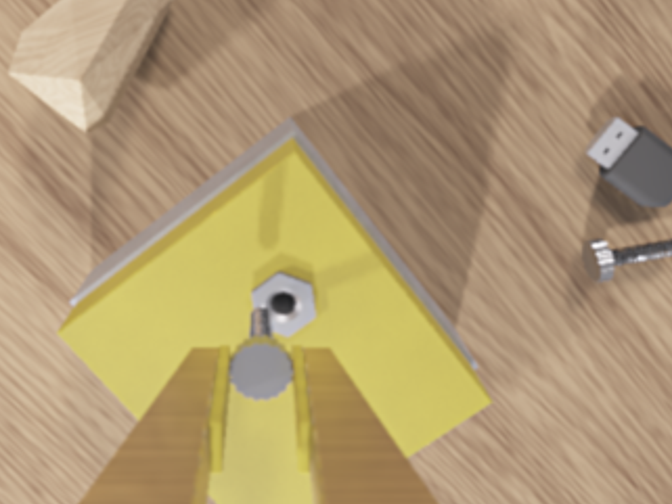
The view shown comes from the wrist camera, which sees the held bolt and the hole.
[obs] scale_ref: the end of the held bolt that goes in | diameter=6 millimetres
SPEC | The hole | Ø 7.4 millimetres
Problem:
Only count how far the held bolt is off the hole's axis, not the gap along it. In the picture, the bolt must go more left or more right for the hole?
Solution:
More right
